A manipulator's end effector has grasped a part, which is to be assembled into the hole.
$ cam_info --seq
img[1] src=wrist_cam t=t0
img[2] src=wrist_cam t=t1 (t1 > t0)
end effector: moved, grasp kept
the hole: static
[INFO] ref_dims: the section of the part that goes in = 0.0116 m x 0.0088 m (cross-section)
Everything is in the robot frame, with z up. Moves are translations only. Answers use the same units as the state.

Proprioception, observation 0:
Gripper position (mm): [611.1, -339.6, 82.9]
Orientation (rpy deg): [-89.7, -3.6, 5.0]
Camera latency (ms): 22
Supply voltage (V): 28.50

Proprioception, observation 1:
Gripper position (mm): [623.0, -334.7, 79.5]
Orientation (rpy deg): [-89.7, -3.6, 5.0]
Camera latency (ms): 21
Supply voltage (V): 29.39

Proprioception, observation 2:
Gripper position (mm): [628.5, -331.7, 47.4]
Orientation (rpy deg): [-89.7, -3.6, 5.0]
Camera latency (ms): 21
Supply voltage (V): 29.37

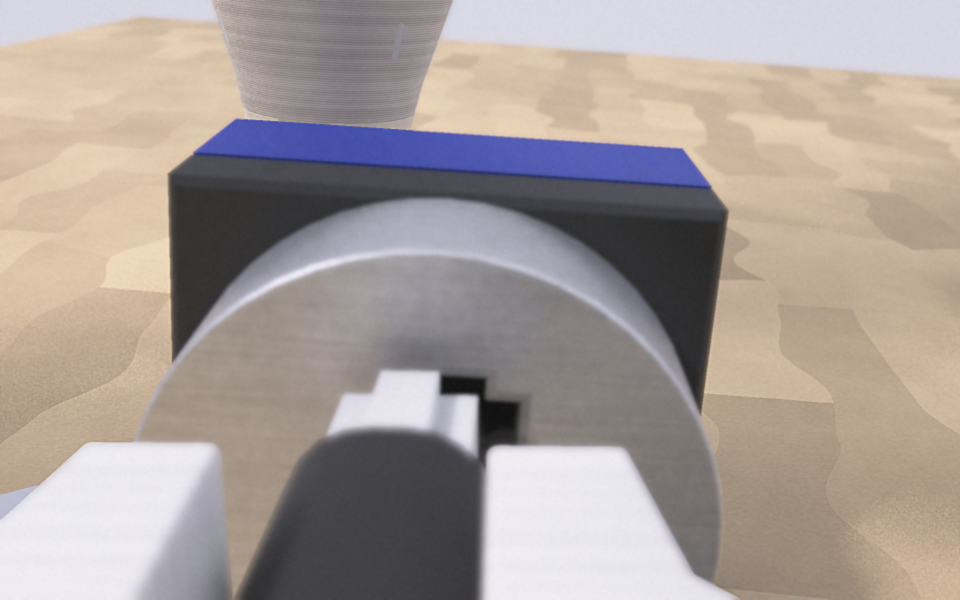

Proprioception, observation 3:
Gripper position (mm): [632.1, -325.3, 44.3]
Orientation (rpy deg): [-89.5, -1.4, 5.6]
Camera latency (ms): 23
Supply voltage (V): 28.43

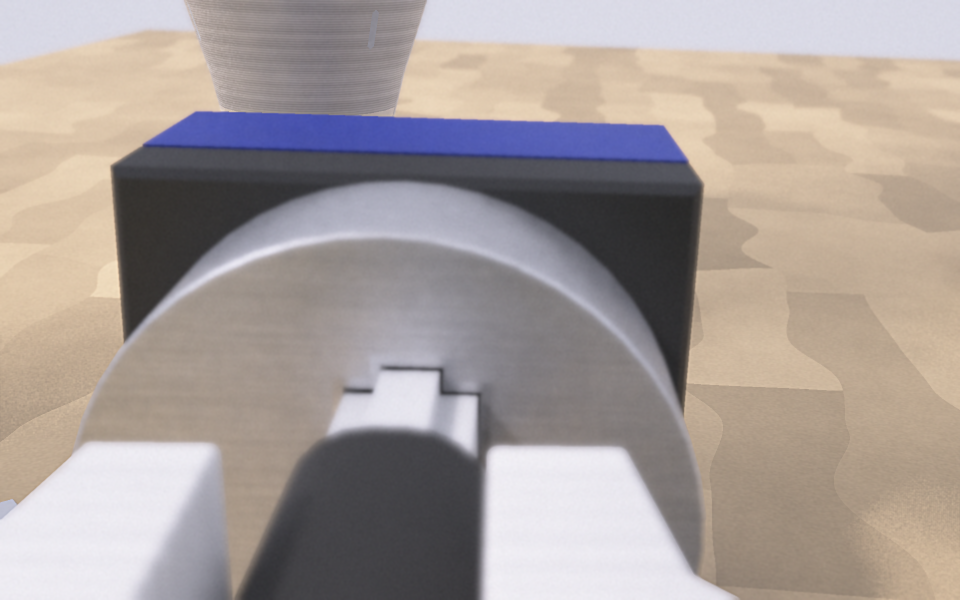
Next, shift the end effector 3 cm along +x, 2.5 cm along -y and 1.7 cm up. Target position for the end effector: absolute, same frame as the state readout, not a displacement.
[662.1, -350.3, 61.3]
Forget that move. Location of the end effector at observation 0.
[611.1, -339.6, 82.9]
